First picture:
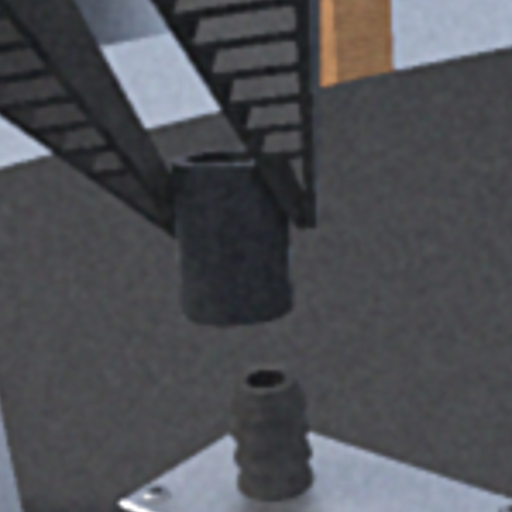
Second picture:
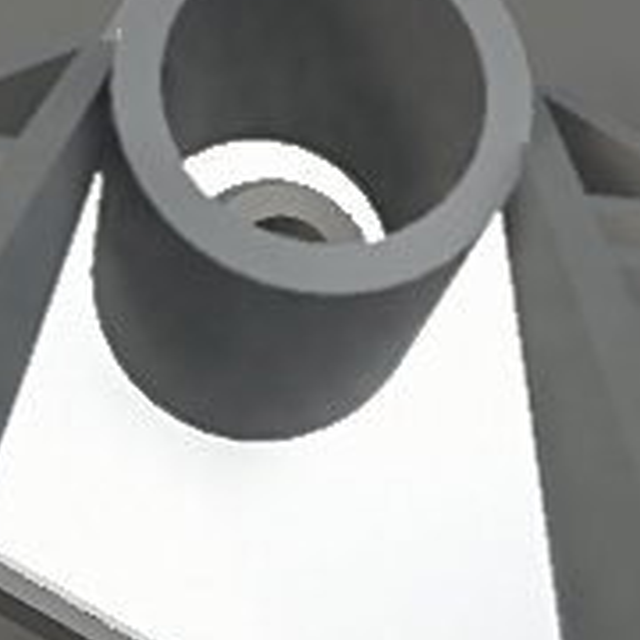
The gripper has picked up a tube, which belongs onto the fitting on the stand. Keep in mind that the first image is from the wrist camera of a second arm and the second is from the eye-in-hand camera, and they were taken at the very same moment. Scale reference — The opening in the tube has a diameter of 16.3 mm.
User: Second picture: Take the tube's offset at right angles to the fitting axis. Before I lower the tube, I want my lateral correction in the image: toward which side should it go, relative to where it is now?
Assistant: The right.
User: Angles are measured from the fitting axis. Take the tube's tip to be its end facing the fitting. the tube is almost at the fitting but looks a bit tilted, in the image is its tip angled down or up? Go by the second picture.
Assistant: its tip is angled down.
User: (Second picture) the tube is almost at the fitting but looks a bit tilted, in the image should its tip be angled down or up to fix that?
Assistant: its tip should be angled up.
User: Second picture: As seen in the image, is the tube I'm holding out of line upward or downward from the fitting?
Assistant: downward
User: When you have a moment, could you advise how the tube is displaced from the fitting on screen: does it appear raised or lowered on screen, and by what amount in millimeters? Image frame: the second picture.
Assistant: Lowered, 3 mm
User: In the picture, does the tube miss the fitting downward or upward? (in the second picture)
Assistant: It misses downward in the picture.
